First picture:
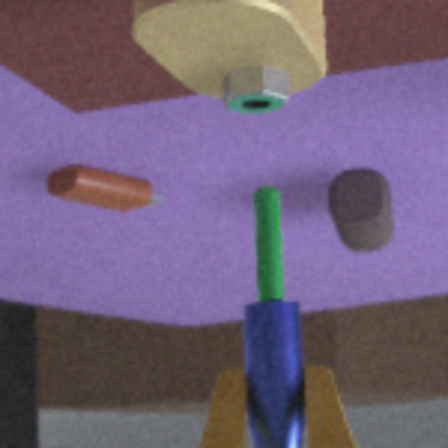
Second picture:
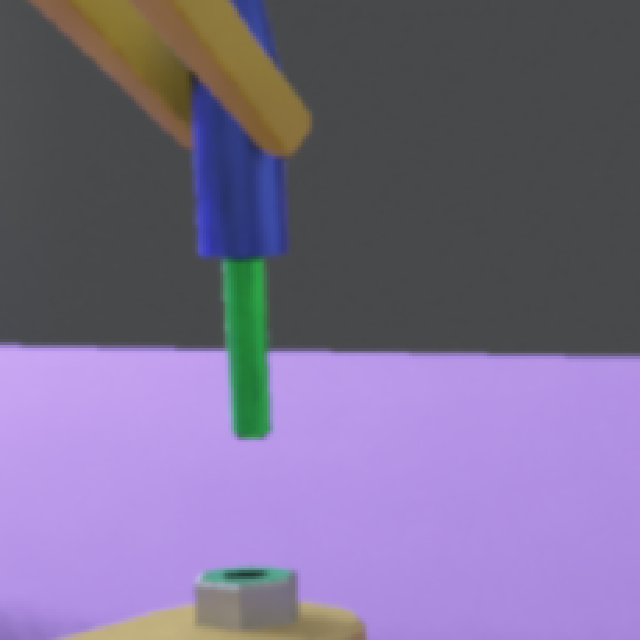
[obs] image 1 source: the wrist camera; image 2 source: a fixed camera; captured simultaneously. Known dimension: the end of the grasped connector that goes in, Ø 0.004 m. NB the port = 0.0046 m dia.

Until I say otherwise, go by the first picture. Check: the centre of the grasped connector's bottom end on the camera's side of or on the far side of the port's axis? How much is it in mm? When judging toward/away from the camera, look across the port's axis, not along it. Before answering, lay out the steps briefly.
The first picture: tip at (266, 189), port at (256, 104)
The second picture: tip at (251, 437), port at (245, 575)
Let g be the gap along the axis, d the offset away from the first picture's camera, and s the offset to the right in the first picture
s ≈ 1.0 mm
In the first picture it looks 13.2 mm out along the axis: 0.94 g + 0.34 d = 13.2
In the second picture it looks 1.2 mm across the axis (right is positive): 0.81 d - 0.59 s = 1.2
Solving: g = 13.2 mm, d = 2.2 mm
=> 2.2 mm to the far side

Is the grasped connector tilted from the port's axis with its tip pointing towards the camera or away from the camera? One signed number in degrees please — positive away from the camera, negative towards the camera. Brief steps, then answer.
If it were straight, the grasped connector would be seen about 75° from end-on
It's seen about 75° from end-on
Its tail end leans 75 - 75 = 0°
=> 0
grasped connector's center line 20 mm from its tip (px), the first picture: (272, 318)
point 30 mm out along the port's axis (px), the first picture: (264, 295)
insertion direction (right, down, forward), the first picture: [-0.04, -0.95, 0.29]
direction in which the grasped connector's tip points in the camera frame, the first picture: [-0.04, -0.95, 0.29]
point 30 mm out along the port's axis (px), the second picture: (231, 267)
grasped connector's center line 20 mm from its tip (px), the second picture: (242, 231)
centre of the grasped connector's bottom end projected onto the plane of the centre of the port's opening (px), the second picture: (258, 570)
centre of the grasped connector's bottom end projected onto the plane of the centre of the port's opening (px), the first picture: (263, 108)
